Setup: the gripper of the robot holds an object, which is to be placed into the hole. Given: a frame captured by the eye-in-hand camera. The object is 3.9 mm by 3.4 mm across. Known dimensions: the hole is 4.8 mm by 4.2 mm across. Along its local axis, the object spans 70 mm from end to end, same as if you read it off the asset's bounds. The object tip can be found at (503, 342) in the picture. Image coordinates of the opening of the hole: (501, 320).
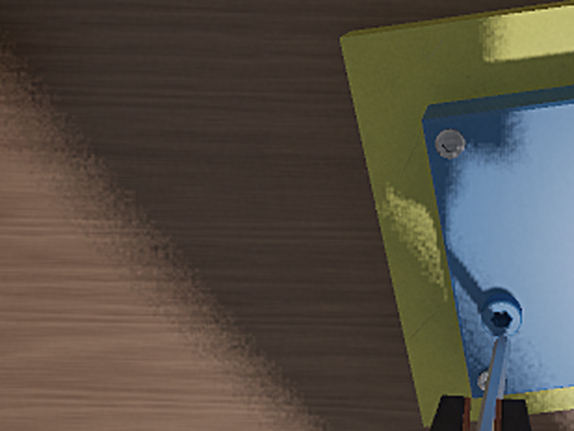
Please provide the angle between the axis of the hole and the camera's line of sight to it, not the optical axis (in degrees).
26°
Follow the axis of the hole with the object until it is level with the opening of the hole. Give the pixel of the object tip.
(503, 335)
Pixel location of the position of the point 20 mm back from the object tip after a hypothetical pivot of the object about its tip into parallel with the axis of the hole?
(502, 385)
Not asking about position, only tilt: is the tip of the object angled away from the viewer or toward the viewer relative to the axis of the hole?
away
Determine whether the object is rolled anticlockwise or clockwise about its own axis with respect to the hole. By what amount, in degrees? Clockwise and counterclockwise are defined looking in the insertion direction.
Unclear from this view: somewhere between 24° clockwise and 5° anticlockwise. A closer look or another angle would help.
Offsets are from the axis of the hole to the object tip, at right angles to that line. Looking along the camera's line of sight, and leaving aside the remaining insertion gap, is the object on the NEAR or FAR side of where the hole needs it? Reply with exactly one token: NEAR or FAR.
FAR
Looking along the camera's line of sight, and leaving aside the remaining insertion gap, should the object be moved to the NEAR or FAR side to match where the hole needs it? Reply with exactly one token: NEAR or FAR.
NEAR
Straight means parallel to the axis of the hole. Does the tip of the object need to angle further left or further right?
Further left
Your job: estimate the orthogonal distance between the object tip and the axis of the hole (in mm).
4 mm
